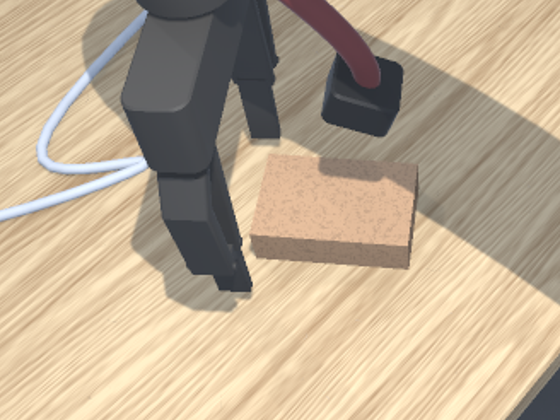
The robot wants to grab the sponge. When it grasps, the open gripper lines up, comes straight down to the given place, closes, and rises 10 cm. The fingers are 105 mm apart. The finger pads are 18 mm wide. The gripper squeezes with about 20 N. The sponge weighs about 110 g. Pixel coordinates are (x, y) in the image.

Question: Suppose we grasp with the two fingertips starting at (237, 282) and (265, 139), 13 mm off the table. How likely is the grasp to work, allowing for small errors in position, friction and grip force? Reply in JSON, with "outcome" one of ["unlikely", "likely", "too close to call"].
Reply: {"outcome": "too close to call"}
